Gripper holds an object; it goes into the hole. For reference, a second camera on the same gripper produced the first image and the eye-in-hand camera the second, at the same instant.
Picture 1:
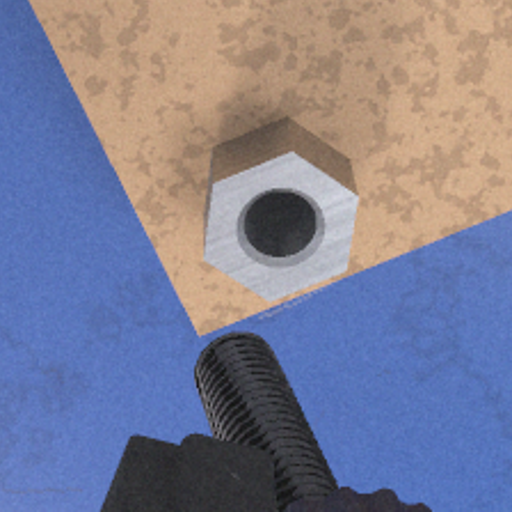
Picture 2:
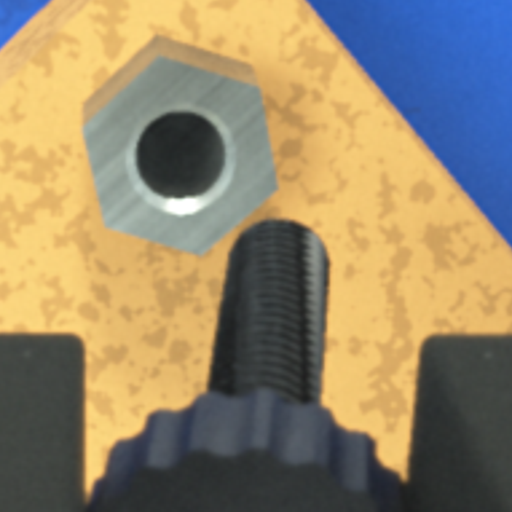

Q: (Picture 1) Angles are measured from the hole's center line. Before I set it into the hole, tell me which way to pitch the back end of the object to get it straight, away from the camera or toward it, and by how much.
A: Away from the camera by 5°
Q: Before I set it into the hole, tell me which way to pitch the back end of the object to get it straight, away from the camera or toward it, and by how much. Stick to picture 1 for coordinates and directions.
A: Away from the camera by 5°
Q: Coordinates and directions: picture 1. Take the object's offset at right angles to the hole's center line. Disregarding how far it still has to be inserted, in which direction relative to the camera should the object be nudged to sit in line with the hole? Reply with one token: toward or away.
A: away
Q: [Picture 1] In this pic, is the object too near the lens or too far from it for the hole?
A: Too near
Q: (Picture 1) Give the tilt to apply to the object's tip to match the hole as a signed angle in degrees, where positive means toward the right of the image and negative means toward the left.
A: +11°
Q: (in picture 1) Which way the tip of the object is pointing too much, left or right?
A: It points too much to the left.
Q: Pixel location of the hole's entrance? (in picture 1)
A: (280, 228)
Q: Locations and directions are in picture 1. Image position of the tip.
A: (234, 368)
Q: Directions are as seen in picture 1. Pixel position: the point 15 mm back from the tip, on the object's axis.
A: (271, 459)
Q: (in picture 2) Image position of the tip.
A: (278, 262)
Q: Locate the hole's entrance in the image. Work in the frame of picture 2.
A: (180, 158)
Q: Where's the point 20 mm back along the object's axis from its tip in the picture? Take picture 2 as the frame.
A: (263, 402)
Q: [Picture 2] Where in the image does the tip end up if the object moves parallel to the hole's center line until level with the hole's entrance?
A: (247, 158)
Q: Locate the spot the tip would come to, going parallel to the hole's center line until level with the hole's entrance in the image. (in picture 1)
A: (229, 213)
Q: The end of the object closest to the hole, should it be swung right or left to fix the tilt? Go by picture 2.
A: It should be swung left.
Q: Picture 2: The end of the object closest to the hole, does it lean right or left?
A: It leans right.
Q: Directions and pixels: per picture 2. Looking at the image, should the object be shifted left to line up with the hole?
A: Yes
